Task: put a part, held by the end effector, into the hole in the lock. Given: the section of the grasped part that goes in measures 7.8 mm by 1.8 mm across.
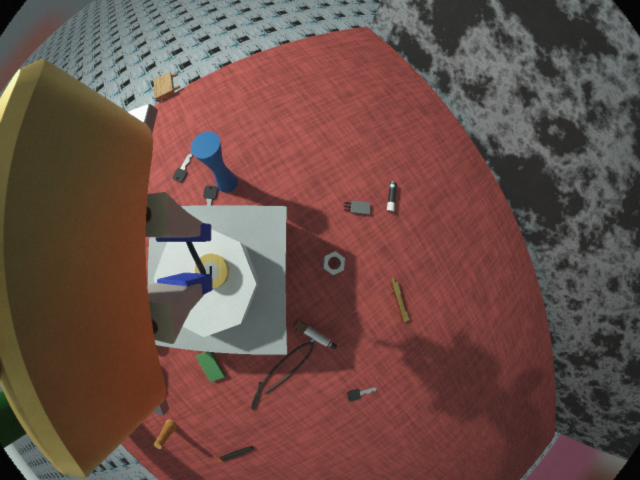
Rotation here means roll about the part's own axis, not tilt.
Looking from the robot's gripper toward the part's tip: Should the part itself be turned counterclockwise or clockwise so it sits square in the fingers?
clockwise

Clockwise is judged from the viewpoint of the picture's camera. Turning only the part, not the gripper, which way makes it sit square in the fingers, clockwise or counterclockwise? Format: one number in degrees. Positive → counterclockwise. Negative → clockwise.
-26.6
